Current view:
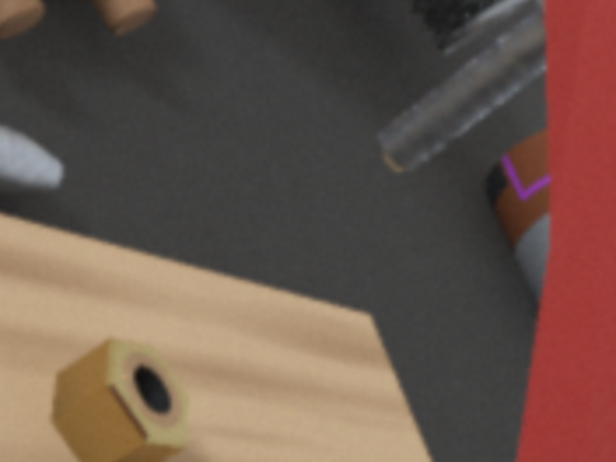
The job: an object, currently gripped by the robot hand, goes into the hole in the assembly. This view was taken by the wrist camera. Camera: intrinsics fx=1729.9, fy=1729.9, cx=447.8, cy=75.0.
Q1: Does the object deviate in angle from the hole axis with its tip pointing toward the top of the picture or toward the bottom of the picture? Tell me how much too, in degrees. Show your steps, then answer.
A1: Tip at (389, 156)
10 mm back along its center line: (485, 82)
If it were straight, that would be at (489, 89)
The difference has a component of 8.1 px toward the top of the picture
At about 12.76 px/mm, that's 8.1 / 12.76 = 0.6 mm
Its tail end leans asin(0.6 / 10) = 3° that way, so its tip points toward the bottom of the picture
So: down, 3°
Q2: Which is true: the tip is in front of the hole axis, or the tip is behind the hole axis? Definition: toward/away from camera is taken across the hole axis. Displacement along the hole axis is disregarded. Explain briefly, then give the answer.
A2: Tip at (389, 156), hole at (152, 390)
Gap along the axis ≈ 26.4 mm
Pushed straight in, it lands at (142, 320)
Its miss has a component of 29.6 px away from the viewer
Scale that way ≈ 6.07 px/mm
Offset = 29.6 / 6.07 = 4.9 mm
So: behind
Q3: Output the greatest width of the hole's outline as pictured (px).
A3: 57 px
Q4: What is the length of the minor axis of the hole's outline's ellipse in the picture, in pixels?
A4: 29 px
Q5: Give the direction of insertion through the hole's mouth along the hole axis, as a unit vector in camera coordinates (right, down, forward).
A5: [-0.80, 0.54, 0.28]
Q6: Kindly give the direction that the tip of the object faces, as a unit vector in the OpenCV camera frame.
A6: [-0.76, 0.59, 0.28]
